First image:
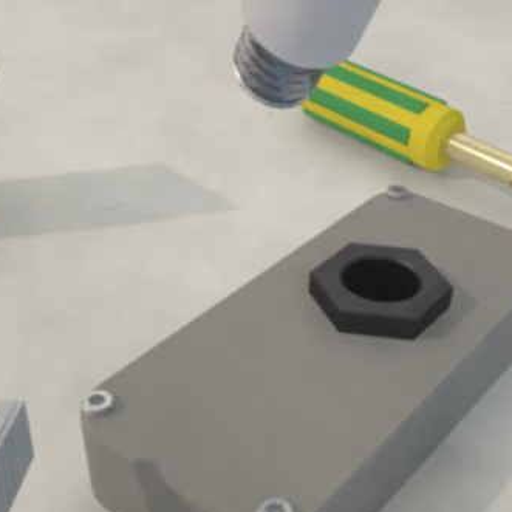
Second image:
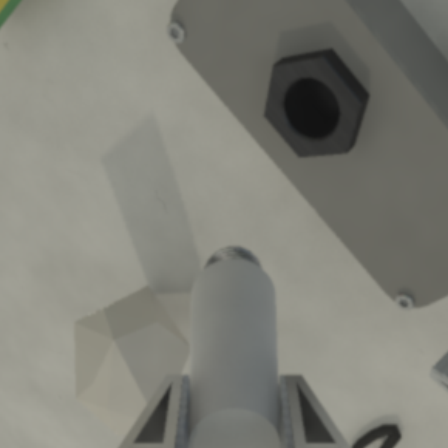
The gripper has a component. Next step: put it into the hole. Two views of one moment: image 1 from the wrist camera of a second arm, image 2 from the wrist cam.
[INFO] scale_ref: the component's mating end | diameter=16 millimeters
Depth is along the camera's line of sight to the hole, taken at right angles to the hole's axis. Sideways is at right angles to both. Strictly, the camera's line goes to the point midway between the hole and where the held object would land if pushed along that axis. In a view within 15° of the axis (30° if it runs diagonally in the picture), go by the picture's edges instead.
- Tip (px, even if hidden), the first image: [273, 72]
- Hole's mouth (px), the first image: [381, 277]
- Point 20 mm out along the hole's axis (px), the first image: [393, 196]
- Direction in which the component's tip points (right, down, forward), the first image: [-0.31, 0.29, 0.90]
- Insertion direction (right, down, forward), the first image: [-0.04, 0.75, 0.66]
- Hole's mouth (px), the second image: [309, 110]
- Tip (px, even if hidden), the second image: [233, 273]
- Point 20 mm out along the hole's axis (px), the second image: [275, 140]
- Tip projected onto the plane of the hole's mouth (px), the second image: [311, 192]
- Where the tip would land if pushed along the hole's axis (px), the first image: [266, 283]
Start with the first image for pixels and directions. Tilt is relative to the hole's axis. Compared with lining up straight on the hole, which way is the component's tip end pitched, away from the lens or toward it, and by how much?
Away from the lens, 29°
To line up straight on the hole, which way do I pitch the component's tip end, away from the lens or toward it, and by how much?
Toward the lens, 29°
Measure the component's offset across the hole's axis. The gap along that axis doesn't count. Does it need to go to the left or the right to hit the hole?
right
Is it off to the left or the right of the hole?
left
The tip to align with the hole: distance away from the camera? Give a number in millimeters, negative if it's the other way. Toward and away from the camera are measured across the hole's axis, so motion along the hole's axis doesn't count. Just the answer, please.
5.6
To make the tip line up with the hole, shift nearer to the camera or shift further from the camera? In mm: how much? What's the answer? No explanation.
Further, 5.6 mm
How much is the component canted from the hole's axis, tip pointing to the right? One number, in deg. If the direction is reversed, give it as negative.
-19
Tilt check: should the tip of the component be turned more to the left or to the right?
right
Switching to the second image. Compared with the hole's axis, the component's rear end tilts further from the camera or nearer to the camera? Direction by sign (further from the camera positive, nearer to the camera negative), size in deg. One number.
-32
